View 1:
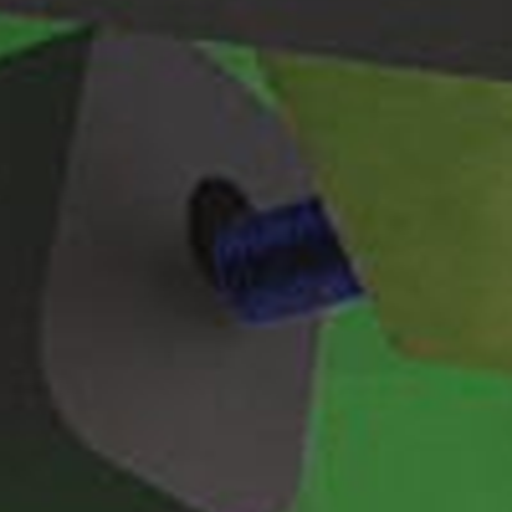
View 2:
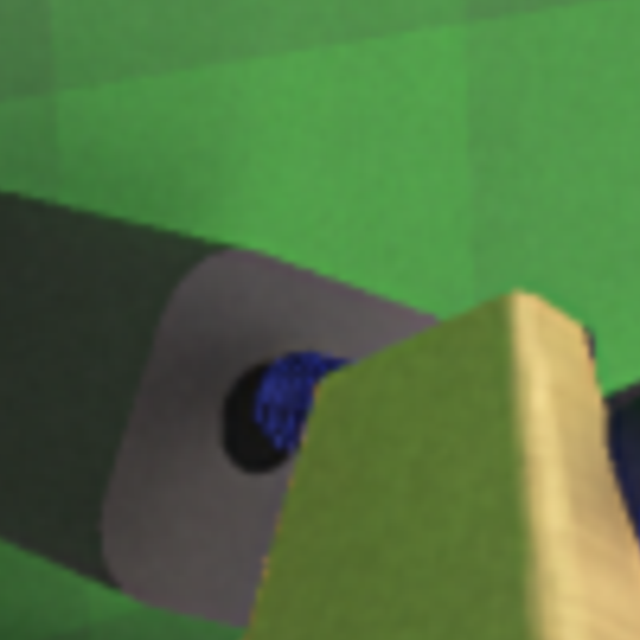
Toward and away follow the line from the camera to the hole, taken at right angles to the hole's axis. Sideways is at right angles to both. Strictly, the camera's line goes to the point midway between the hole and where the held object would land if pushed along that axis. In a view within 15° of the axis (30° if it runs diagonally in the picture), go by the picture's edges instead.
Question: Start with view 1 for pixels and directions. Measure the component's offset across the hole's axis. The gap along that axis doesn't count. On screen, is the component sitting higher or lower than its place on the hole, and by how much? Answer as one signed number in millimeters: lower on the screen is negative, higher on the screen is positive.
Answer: -2.2 mm
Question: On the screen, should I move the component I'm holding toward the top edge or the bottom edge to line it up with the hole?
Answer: top
